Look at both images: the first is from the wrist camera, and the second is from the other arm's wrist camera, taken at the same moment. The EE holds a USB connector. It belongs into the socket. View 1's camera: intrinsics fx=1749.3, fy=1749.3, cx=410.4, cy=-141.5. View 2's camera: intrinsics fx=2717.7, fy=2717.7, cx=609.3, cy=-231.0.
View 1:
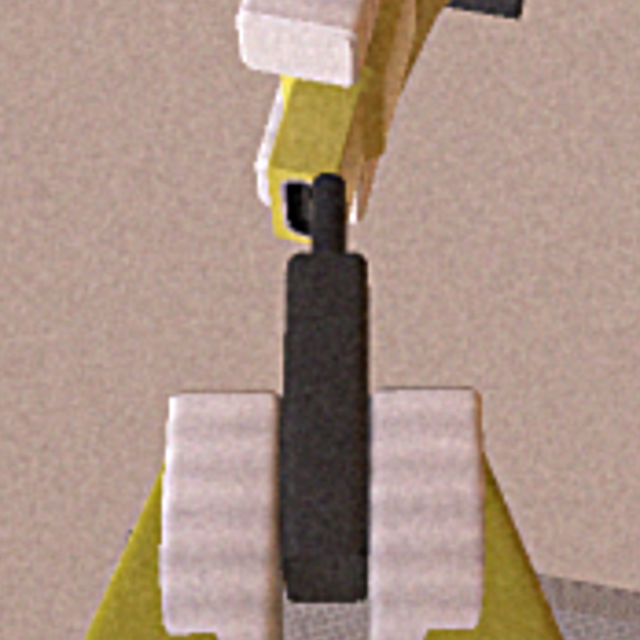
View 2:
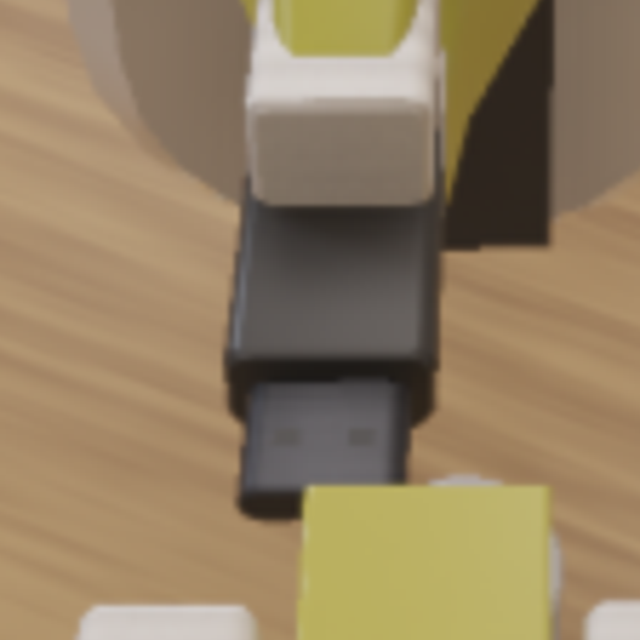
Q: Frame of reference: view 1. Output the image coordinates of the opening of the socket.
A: (304, 209)
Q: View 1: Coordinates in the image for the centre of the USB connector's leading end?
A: (330, 198)
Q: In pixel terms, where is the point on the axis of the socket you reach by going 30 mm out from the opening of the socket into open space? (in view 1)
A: (197, 593)
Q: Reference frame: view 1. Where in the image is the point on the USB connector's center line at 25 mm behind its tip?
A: (325, 531)
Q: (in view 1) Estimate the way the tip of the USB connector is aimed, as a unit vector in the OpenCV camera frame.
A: [-0.02, -0.77, 0.64]
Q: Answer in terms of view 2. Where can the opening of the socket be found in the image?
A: (429, 512)
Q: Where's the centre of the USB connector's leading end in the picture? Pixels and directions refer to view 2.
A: (321, 508)
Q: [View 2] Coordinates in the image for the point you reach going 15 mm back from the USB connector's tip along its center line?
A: (339, 274)
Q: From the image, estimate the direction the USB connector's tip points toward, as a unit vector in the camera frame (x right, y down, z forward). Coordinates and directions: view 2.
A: [0.02, 0.60, -0.80]
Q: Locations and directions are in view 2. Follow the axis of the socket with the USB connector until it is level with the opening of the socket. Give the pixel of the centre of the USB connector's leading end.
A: (319, 536)
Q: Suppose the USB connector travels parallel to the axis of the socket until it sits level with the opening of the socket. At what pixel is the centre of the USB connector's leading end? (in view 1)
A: (334, 181)
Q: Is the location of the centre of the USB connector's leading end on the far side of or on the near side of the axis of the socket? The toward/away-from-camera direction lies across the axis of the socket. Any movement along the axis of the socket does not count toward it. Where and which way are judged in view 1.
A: near side
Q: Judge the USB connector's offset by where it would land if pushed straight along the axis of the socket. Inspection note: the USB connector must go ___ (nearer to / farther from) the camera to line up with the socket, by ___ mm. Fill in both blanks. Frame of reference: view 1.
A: Farther from, 5.7 mm
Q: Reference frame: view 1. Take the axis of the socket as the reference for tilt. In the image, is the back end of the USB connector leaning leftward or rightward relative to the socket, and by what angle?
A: Rightward, 13°
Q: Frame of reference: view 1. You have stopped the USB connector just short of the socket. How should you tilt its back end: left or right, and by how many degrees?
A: Left, 13°
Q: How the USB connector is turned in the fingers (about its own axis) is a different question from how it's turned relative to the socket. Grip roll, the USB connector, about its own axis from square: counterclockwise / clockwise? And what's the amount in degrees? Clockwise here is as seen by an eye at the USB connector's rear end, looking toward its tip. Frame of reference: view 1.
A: 0°
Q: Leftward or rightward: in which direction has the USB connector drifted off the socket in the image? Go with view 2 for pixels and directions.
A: Leftward
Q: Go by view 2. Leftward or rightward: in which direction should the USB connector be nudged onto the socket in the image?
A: Rightward
